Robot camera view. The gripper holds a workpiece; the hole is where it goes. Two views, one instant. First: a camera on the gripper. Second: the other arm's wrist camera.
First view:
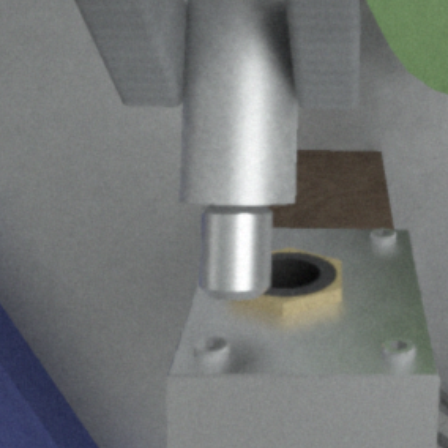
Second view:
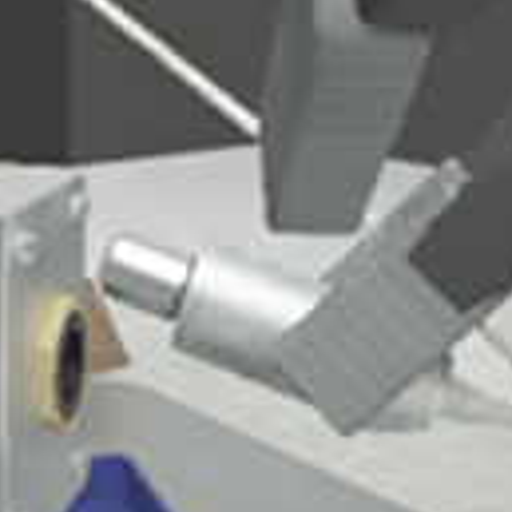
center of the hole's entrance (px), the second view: [71, 365]
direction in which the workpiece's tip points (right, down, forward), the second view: [-0.91, -0.35, 0.21]
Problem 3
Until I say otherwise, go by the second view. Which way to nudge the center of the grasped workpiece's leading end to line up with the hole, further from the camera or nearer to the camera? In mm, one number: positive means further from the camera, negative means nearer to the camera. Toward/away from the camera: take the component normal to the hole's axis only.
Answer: -2.6
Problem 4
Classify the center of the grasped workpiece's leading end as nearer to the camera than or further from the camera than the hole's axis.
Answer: further
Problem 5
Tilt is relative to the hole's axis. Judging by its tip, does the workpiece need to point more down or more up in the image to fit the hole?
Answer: down
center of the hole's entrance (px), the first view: [287, 273]
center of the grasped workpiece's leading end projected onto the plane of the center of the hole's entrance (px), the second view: [85, 257]
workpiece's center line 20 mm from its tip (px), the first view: [238, 162]
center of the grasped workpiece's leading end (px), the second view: [106, 258]
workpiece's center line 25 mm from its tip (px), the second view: [262, 321]
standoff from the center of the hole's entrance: 3.4 mm
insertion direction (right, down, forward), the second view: [-0.96, -0.04, 0.28]
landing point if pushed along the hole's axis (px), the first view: [234, 316]
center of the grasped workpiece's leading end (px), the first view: [234, 296]
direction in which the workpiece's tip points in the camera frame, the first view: [-0.01, 0.99, -0.12]
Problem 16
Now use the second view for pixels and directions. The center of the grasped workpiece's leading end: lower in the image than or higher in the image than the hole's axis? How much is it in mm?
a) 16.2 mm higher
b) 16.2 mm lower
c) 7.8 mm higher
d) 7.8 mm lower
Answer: a
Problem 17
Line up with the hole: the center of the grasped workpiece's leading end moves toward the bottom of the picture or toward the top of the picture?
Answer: down
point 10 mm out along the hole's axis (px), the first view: [287, 217]
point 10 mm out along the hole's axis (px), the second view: [136, 371]
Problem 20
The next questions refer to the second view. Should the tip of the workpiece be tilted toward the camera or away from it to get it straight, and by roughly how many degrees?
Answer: Away from the camera, 5°
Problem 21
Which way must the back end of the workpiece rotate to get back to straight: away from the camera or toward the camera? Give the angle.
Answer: Toward the camera, 5°
